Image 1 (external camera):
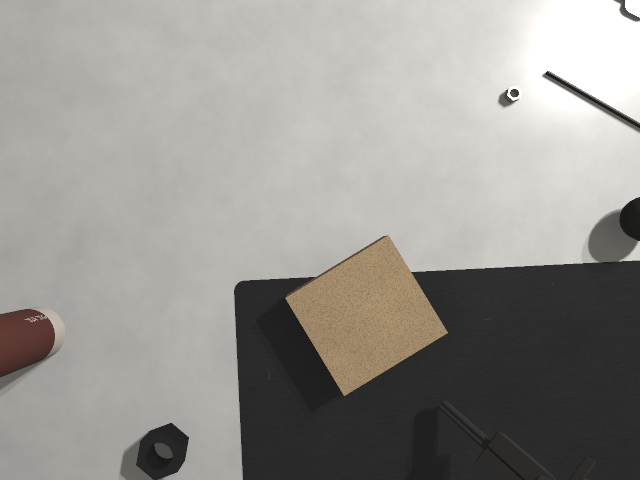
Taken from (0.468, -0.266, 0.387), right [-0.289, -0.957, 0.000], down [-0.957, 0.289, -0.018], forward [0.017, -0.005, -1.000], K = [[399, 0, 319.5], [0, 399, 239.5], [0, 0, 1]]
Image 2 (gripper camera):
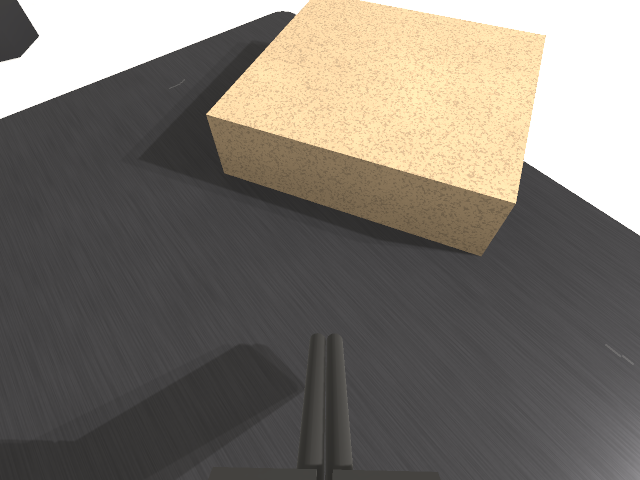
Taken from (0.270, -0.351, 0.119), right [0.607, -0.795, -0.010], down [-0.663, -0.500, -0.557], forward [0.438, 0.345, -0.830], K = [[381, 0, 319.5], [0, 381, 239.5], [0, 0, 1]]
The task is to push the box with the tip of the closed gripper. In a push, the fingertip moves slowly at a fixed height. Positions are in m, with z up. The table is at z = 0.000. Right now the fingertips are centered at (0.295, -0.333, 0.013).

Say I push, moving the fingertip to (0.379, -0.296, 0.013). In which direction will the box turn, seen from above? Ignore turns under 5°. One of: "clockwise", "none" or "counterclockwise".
none
